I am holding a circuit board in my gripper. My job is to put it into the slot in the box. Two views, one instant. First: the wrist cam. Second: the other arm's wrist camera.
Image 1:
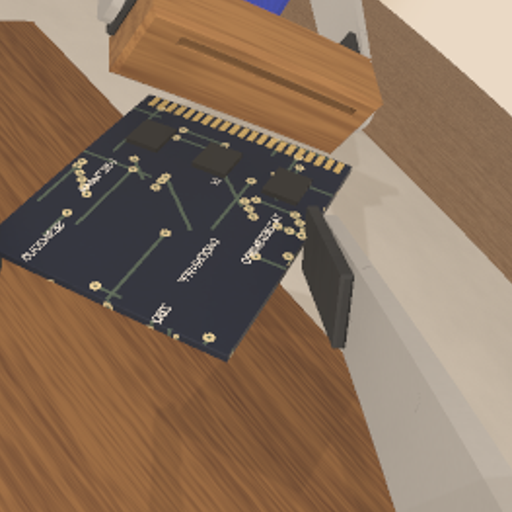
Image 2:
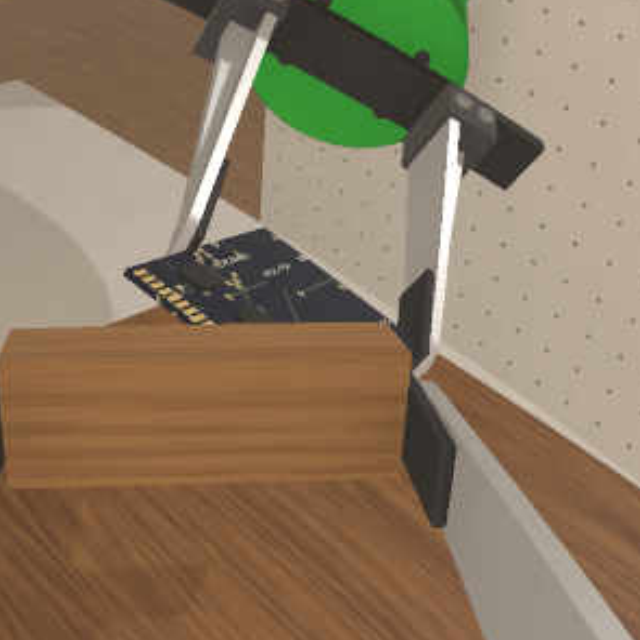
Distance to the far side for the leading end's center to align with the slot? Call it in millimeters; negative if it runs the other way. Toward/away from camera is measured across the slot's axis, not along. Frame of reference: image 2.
-4.8
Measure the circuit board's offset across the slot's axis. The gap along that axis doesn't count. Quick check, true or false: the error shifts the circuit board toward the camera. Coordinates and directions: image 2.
False
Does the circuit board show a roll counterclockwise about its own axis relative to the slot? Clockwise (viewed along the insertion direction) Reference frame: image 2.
Yes
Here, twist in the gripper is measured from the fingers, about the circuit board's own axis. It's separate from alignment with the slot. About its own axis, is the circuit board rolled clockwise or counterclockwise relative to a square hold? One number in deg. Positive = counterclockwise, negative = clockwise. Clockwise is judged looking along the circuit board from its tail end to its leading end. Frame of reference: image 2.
-3
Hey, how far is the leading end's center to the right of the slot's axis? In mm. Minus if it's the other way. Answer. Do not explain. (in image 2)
4.8
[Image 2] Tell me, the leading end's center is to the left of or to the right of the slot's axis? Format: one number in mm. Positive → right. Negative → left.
4.8
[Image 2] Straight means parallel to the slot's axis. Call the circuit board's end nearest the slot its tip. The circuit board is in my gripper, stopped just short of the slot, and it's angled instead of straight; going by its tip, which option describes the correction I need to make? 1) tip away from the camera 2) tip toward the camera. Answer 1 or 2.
1
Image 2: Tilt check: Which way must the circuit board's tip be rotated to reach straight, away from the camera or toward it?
The tip must be rotated 9° away from the camera.
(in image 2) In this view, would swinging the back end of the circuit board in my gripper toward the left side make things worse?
No
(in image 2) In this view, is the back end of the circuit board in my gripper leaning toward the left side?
No
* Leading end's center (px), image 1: (247, 130)
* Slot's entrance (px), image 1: (272, 78)
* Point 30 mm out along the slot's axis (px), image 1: (291, 192)
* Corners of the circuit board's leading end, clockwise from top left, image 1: (151, 94), (350, 165), (349, 172), (151, 100)
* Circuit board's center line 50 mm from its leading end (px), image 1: (111, 281)
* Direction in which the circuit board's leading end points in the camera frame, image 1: [0.50, -0.57, 0.66]
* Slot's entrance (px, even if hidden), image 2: (188, 351)
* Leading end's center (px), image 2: (217, 345)
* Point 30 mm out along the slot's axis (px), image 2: (180, 298)
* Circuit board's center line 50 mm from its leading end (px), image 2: (331, 289)
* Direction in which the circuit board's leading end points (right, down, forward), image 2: [-0.51, 0.32, -0.80]
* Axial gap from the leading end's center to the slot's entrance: 13.9 mm
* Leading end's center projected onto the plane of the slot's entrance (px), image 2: (224, 373)
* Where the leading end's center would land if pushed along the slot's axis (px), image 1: (240, 81)
